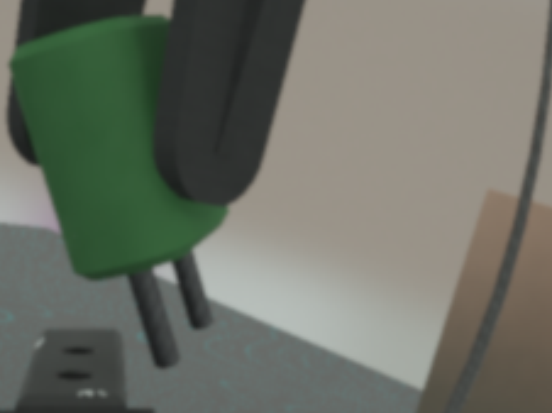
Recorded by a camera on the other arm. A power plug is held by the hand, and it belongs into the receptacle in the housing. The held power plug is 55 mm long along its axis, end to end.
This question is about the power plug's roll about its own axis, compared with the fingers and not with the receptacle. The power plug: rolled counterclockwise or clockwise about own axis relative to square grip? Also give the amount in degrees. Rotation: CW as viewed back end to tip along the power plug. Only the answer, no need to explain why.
counterclockwise, 27°

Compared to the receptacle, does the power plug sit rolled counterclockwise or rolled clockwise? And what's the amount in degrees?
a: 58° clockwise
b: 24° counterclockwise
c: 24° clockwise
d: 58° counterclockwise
c

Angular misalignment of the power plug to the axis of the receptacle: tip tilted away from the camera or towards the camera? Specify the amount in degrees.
away, 3°

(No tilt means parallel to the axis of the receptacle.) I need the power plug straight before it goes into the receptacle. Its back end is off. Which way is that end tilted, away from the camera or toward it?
Toward the camera.

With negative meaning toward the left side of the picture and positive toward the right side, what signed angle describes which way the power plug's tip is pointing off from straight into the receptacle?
+18°

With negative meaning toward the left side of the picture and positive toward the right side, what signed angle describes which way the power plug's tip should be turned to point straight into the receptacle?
-18°
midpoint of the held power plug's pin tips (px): [186, 344]
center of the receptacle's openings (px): [77, 361]
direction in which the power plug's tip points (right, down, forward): [0.28, 0.95, 0.15]
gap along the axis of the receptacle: 3.0 mm
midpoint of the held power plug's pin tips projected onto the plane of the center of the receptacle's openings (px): [186, 362]
